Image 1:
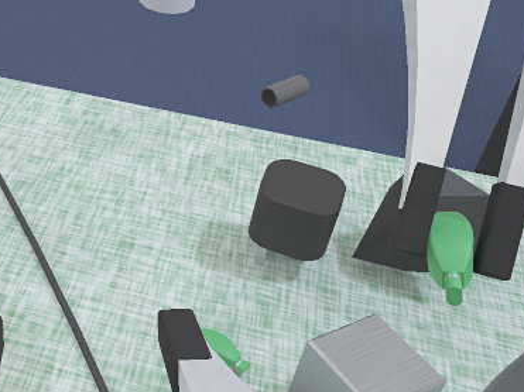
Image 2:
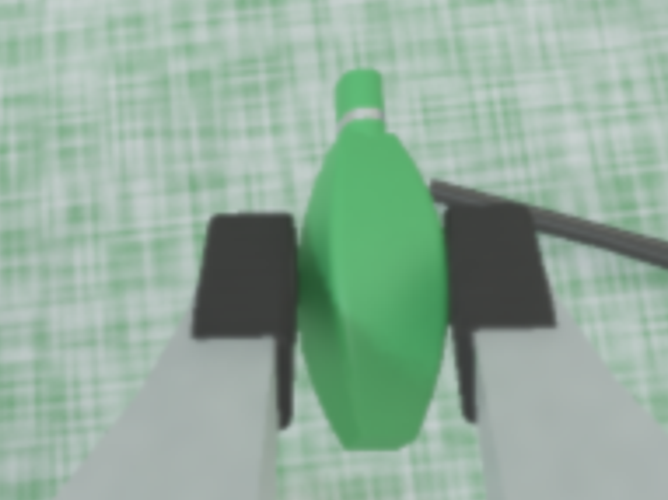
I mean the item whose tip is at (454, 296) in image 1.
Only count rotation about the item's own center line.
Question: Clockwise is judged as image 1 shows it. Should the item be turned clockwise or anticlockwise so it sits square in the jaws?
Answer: Clockwise
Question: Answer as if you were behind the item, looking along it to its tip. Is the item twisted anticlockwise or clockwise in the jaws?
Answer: Clockwise
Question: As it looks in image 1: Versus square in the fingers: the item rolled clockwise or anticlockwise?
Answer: Anticlockwise
